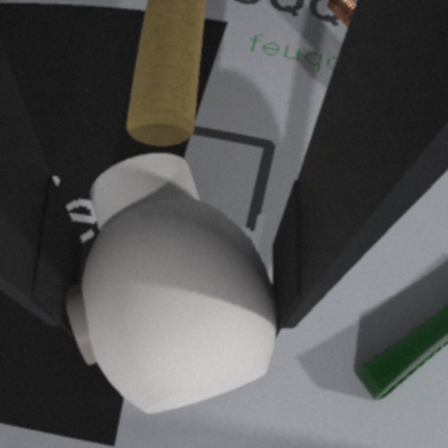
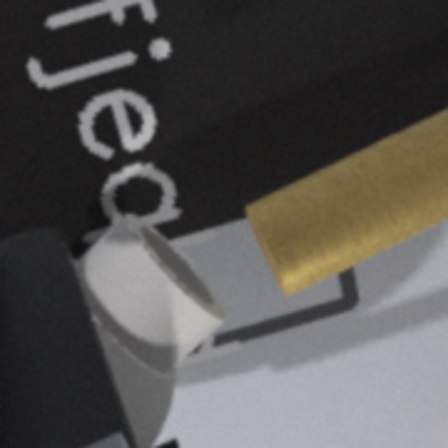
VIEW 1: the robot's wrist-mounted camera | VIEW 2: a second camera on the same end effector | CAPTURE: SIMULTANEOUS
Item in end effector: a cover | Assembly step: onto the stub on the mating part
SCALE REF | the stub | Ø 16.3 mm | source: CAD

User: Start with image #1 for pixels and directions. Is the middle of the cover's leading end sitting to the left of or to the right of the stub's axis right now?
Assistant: Left

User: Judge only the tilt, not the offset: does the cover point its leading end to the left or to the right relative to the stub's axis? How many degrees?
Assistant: Left, 19.1 deg

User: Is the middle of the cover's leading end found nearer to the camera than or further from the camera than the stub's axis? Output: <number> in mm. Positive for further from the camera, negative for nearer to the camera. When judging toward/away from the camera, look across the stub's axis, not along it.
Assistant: 3

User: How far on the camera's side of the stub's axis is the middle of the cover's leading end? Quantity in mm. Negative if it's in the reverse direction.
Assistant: -3
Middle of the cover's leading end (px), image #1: [139, 181]
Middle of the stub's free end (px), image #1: [160, 128]
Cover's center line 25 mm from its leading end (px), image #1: [168, 275]
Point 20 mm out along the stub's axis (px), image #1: [153, 199]
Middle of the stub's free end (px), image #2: [266, 252]
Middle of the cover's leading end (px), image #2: [177, 265]
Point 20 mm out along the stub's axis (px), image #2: [157, 304]
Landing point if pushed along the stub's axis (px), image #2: [254, 228]
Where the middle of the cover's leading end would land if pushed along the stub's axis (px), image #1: [145, 132]

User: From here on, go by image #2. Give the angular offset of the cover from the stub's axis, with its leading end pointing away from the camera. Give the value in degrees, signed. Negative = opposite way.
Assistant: -8.7

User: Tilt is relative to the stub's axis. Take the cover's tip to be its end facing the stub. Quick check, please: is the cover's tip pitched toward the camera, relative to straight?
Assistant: Yes
